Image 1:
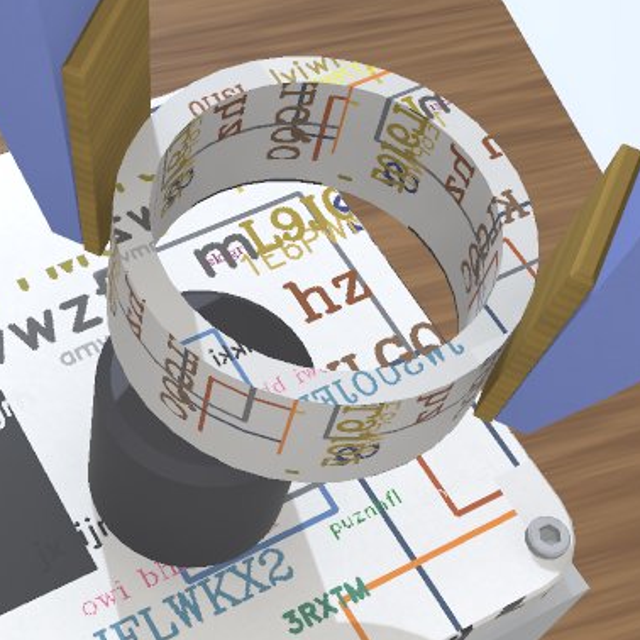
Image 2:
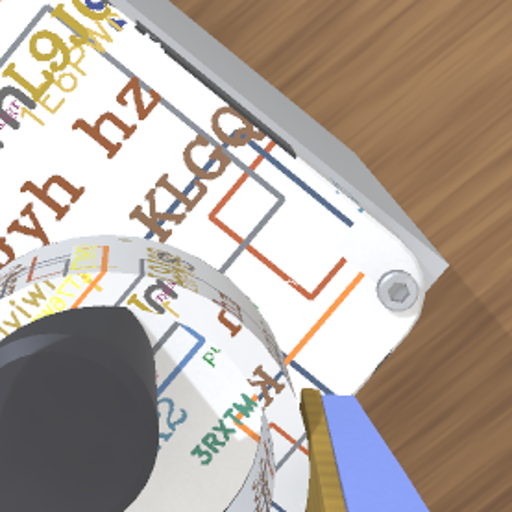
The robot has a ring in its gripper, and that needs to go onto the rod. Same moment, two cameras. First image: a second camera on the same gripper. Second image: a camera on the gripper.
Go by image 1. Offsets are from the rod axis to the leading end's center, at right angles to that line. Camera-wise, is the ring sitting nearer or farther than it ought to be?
farther
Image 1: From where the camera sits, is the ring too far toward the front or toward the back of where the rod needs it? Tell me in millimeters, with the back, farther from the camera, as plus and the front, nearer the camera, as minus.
+5.8 mm
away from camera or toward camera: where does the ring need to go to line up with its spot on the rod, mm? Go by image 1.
toward camera, 5.8 mm
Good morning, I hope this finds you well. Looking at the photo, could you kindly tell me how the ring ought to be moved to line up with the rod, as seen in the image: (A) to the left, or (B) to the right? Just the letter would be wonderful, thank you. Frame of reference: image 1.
A
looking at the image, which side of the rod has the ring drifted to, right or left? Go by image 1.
right
